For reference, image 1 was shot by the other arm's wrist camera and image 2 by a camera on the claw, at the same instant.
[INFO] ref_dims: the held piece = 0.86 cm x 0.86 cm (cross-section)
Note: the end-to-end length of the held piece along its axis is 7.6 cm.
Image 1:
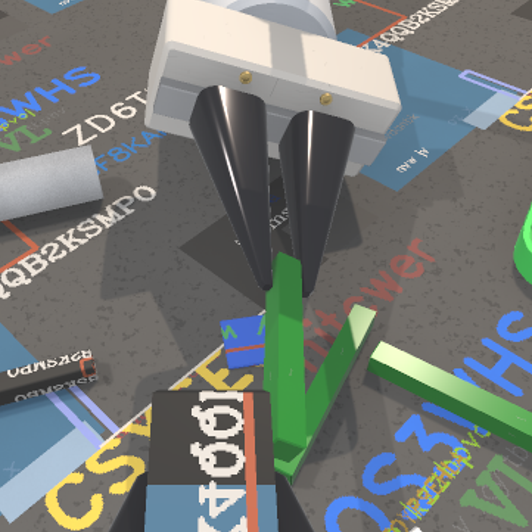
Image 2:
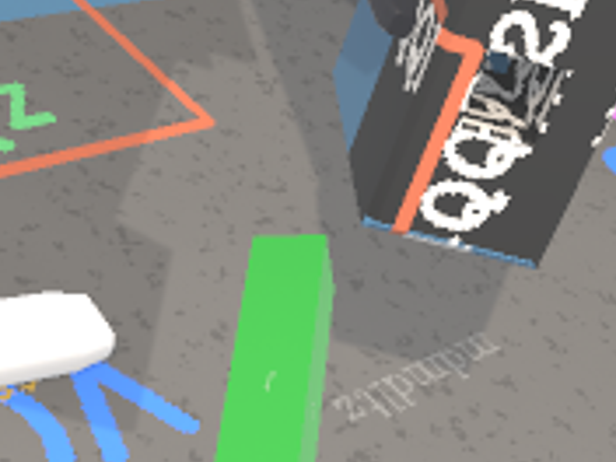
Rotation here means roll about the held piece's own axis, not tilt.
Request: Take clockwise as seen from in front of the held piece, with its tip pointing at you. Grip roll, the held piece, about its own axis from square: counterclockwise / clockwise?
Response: clockwise

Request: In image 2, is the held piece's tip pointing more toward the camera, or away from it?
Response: away
